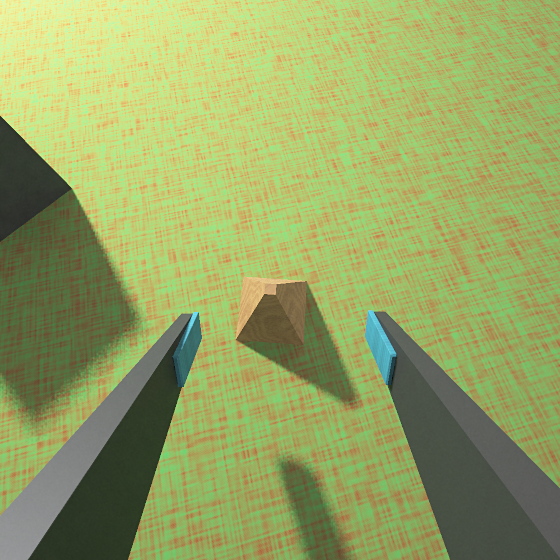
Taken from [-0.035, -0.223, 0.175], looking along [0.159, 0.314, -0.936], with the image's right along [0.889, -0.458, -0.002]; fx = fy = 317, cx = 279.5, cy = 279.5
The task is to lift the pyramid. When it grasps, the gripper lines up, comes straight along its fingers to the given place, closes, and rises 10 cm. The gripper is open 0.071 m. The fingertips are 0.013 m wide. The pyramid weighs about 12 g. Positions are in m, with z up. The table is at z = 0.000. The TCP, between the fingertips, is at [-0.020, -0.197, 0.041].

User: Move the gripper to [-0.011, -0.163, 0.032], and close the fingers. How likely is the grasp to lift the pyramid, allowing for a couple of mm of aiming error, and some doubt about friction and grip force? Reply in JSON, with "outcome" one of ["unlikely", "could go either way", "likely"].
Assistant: {"outcome": "unlikely"}
